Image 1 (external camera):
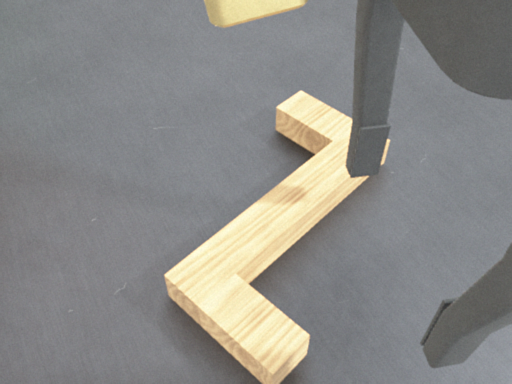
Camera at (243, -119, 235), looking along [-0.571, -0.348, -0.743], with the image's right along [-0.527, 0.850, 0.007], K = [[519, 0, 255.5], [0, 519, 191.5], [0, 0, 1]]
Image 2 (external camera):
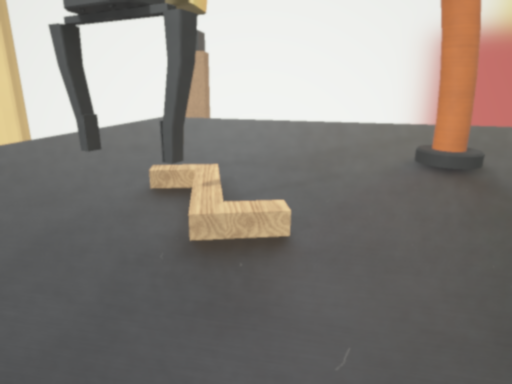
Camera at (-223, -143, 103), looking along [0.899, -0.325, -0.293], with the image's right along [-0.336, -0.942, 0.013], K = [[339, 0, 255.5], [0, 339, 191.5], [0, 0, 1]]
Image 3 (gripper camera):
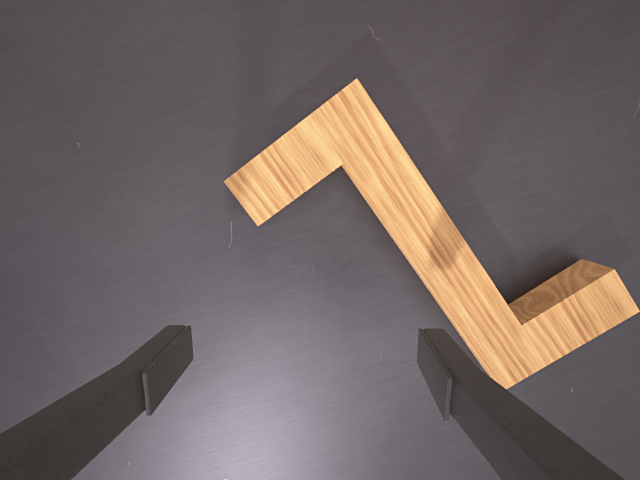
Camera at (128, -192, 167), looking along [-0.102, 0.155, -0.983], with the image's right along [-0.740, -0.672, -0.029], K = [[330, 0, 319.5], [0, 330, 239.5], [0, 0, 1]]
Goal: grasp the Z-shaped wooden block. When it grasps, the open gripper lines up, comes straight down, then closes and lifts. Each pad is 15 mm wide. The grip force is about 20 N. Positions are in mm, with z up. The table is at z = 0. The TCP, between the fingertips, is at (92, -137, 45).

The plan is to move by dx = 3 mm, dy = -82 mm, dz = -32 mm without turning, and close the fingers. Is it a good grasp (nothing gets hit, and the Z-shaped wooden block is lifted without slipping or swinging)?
No.

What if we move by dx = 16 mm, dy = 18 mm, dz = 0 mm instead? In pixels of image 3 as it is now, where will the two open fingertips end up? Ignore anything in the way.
(133, 347) and (355, 350)

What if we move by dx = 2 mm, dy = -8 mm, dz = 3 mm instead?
(197, 328) and (429, 331)

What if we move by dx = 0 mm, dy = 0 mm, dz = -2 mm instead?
(194, 340) and (416, 343)

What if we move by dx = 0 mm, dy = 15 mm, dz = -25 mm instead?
(194, 338) and (380, 340)
